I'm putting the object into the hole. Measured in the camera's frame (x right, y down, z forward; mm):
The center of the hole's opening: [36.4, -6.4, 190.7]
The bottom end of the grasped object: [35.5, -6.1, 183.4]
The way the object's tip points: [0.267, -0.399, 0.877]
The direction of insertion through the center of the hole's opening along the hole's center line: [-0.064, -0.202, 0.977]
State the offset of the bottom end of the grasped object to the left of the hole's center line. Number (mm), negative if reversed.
1.4
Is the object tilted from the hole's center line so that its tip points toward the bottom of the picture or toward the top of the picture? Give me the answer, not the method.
up
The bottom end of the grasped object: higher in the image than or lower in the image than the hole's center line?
higher
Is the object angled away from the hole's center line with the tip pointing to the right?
yes
